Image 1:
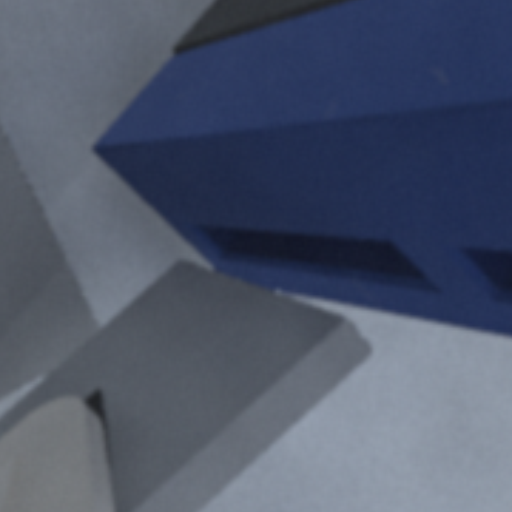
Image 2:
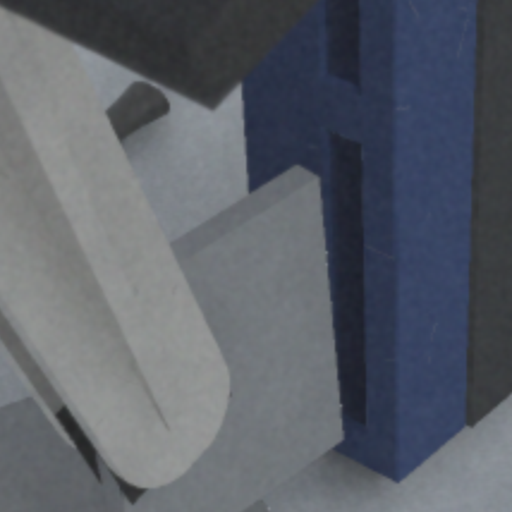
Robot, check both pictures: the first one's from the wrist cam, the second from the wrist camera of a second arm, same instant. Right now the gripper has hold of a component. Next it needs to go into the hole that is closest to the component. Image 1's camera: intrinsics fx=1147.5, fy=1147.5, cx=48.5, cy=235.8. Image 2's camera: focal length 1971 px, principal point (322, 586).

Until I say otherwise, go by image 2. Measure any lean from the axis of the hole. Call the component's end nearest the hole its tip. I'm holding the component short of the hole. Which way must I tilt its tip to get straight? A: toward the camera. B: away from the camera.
B
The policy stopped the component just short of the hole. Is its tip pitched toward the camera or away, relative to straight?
Its tip is pitched toward the camera.
